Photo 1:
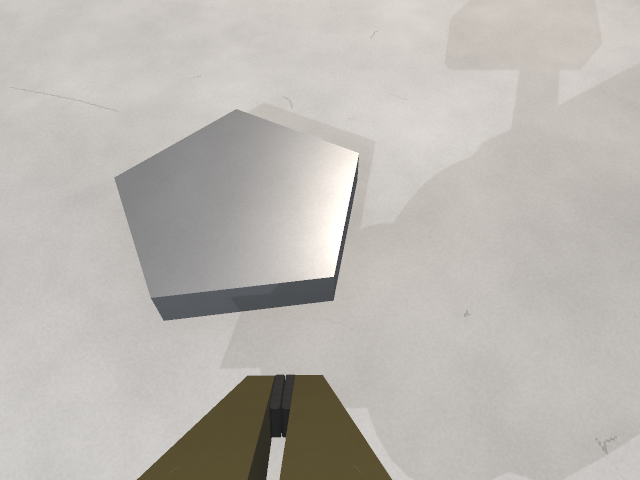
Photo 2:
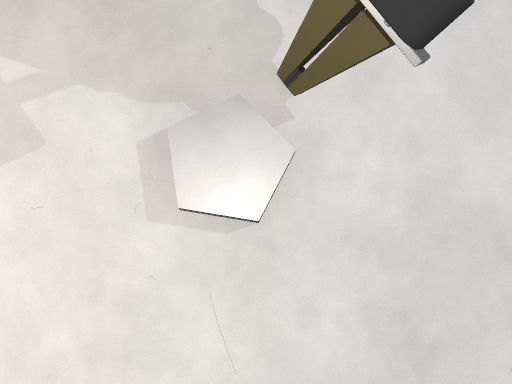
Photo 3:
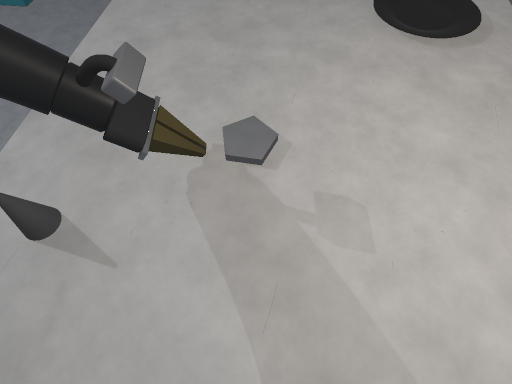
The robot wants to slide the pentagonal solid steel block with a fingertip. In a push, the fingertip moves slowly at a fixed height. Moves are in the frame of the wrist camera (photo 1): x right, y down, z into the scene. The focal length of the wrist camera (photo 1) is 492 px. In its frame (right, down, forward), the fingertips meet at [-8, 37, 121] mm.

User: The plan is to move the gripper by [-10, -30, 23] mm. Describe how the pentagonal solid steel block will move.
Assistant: It slides along with almost no turn.

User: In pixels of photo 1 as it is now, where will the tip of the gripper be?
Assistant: [258, 262]

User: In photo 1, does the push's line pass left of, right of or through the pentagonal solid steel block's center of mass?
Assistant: Through it
